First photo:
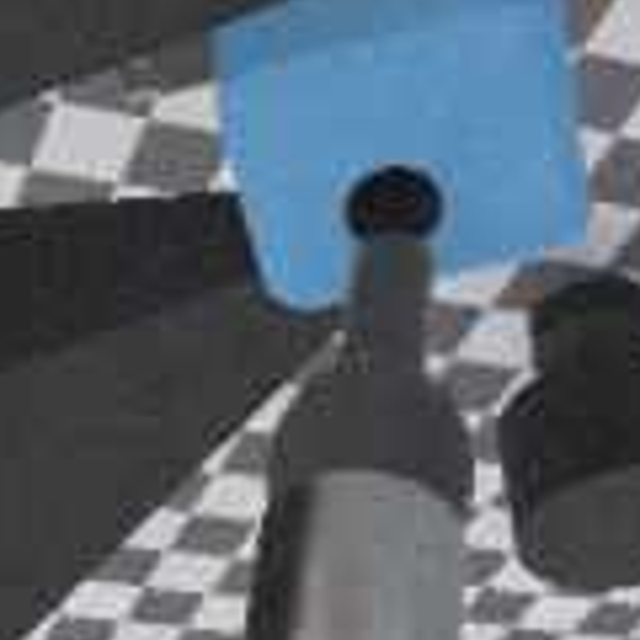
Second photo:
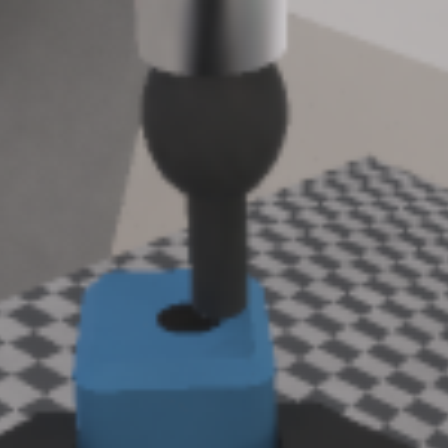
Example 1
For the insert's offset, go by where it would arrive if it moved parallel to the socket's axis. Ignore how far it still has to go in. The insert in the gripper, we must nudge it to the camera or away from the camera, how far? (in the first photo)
To the camera, 3.1 mm.

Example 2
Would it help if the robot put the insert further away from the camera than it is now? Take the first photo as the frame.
No

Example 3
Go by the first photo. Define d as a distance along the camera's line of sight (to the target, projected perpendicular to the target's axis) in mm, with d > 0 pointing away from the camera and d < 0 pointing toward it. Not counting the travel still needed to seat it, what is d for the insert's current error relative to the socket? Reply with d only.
3.1

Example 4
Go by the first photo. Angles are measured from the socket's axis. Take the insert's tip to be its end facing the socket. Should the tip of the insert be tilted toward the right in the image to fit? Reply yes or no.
no
